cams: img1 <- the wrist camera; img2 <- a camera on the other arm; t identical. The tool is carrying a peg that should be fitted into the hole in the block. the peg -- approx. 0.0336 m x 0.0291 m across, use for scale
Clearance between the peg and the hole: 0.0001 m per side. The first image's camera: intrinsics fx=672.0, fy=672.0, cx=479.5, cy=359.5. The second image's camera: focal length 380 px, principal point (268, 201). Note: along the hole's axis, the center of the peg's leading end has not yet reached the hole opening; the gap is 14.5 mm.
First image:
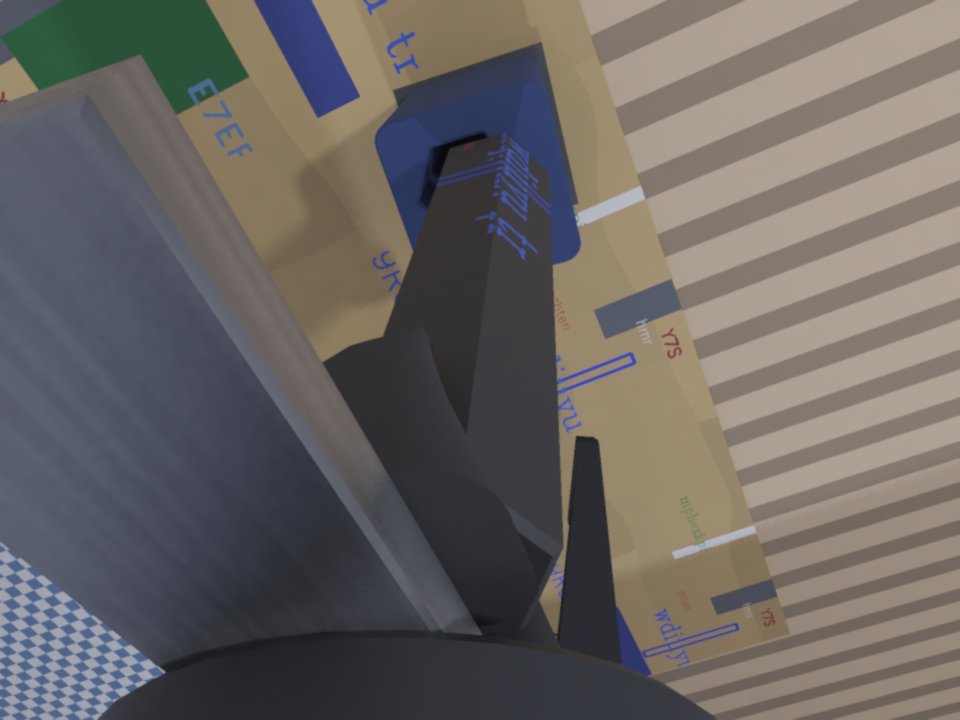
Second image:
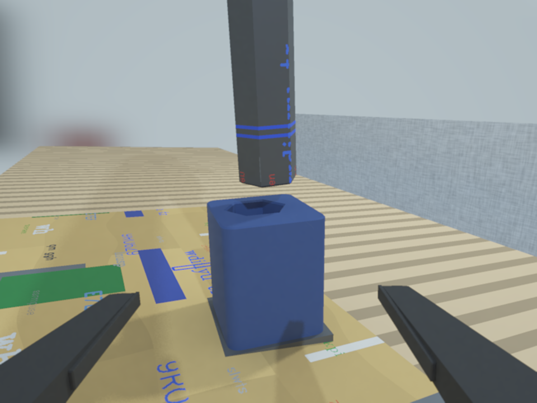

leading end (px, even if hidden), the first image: (492, 187)
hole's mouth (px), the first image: (469, 187)
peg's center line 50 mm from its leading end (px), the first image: (480, 263)
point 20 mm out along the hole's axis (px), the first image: (465, 206)
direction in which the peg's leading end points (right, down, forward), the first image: [0.07, -0.56, 0.82]
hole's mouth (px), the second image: (255, 206)
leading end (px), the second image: (268, 179)
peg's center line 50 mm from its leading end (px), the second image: (264, 87)
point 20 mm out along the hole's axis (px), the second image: (254, 171)
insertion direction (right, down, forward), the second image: [0.02, 0.97, 0.25]
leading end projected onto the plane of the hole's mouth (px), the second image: (269, 204)
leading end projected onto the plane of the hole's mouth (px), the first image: (494, 174)
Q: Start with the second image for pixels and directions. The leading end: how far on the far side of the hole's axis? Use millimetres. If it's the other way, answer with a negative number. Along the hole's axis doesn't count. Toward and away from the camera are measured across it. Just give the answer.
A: 3.9
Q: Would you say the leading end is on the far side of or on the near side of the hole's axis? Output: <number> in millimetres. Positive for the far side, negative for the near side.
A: 3.9
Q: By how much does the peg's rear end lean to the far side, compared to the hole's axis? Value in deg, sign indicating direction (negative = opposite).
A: -4
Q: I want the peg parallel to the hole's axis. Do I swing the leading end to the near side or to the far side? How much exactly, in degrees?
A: near side, 4 degrees
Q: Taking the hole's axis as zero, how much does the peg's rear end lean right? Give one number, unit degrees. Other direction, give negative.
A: -1
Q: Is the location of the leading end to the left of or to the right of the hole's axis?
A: right
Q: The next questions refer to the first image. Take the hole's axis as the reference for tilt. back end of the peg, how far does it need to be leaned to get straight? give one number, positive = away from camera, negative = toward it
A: -5°
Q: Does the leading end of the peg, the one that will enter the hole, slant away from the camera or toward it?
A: toward
